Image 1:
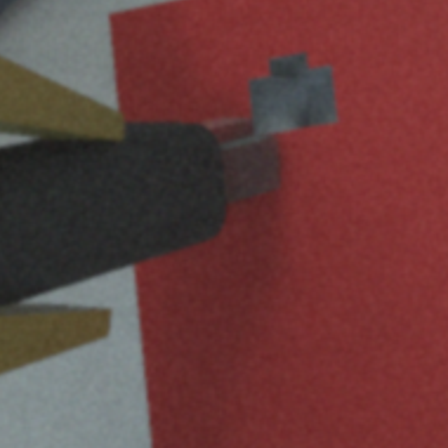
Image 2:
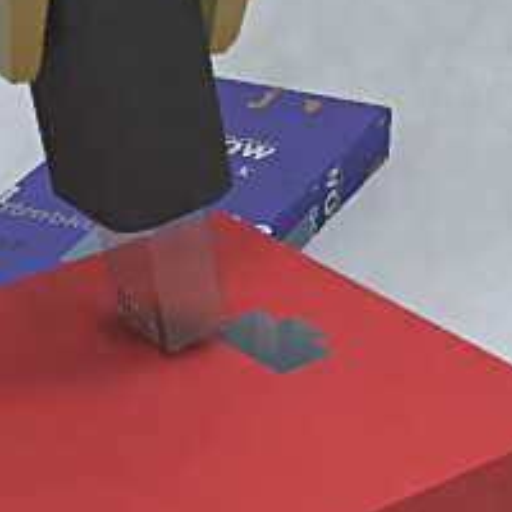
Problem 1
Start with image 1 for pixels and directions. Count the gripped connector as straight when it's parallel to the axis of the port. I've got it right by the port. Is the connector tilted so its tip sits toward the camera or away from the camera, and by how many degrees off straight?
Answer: Tip toward the camera, 5°
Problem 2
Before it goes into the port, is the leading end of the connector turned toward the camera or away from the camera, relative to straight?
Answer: toward
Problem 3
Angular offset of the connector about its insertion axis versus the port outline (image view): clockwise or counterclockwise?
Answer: clockwise
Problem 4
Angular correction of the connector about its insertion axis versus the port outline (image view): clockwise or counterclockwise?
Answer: counterclockwise
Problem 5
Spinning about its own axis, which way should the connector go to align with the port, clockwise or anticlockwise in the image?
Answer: It should go anticlockwise.
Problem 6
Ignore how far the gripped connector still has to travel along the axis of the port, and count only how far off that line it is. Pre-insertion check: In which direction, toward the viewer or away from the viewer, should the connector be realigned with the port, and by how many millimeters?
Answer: Toward the viewer, 6.2 mm
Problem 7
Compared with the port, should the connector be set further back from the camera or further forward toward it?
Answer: Further forward
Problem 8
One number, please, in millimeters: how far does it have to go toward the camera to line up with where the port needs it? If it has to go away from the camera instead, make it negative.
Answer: +6.2 mm
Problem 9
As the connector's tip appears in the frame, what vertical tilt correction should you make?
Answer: Tip tilted down
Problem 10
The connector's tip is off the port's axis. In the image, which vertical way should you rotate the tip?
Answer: Down
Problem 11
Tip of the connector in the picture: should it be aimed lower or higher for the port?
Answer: lower
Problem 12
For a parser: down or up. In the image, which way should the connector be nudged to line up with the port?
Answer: up
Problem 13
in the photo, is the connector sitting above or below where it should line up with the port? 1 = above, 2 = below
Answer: 2
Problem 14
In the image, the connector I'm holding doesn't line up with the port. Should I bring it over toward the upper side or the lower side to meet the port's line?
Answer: upper
